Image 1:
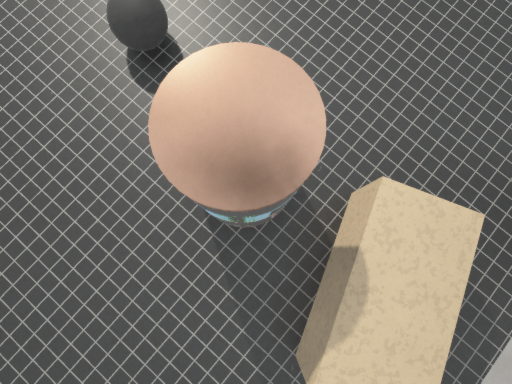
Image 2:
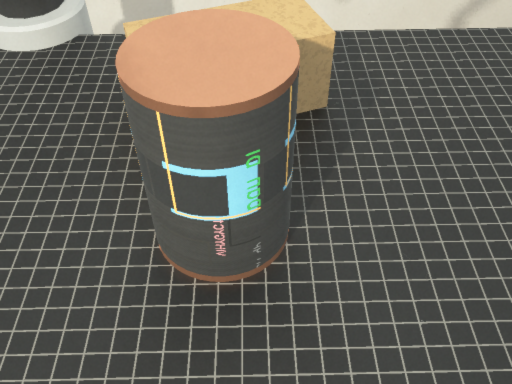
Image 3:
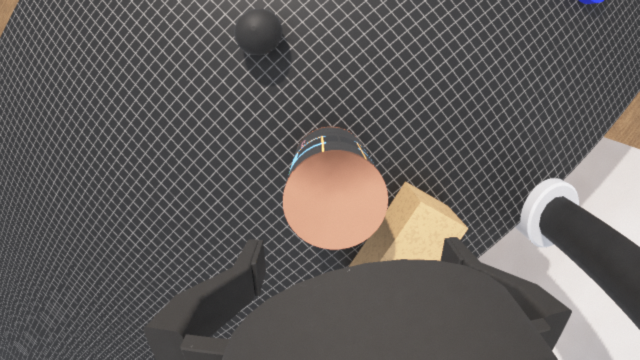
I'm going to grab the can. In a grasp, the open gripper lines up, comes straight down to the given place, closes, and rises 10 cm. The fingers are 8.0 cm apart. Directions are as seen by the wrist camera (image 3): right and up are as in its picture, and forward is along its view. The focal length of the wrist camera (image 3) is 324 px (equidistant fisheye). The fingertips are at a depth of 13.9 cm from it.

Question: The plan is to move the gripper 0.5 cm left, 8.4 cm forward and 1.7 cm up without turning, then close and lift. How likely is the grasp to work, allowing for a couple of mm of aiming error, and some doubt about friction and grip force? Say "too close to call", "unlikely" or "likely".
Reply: unlikely
